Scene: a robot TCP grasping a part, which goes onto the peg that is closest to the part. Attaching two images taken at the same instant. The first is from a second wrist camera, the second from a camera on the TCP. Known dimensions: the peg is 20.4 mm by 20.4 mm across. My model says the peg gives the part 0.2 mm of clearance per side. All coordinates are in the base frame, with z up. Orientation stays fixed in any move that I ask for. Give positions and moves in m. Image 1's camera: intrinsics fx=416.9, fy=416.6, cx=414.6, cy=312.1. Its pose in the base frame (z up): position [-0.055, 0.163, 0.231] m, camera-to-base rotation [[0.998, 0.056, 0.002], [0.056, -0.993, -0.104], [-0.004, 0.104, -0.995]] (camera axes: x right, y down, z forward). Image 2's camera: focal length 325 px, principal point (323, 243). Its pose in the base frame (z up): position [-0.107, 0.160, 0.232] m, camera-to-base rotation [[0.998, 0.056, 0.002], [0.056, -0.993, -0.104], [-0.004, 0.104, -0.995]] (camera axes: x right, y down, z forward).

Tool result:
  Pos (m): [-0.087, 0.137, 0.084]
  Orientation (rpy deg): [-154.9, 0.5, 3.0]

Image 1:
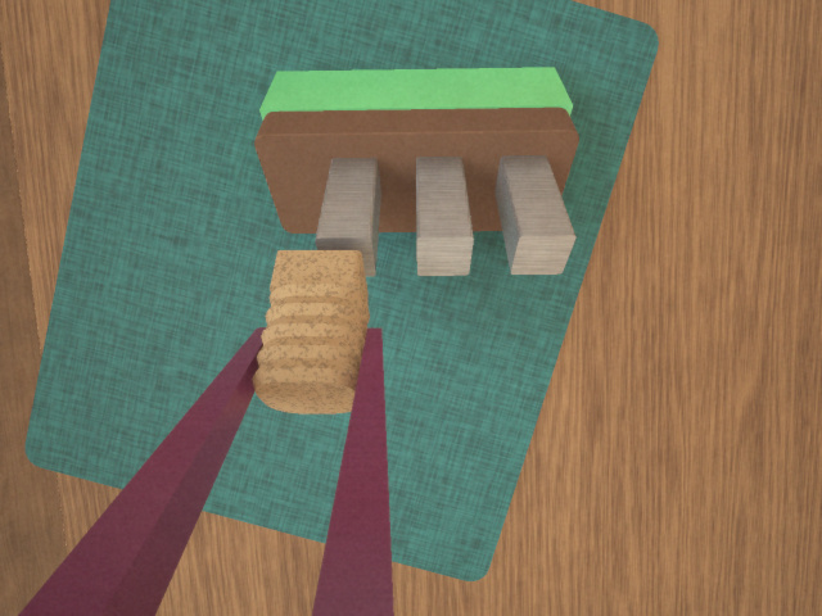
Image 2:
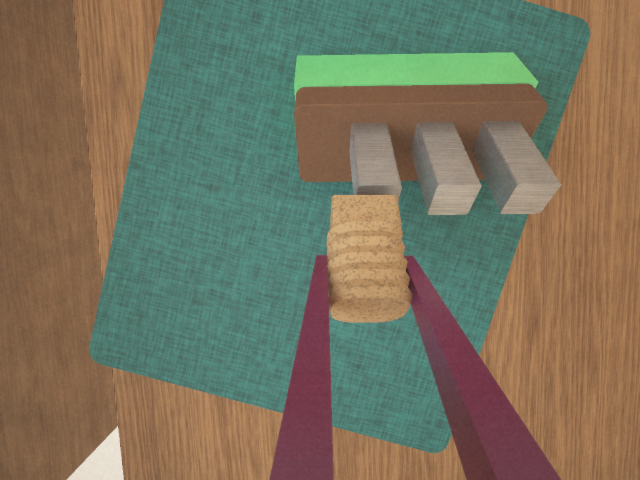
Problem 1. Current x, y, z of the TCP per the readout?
[-0.087, 0.137, 0.084]
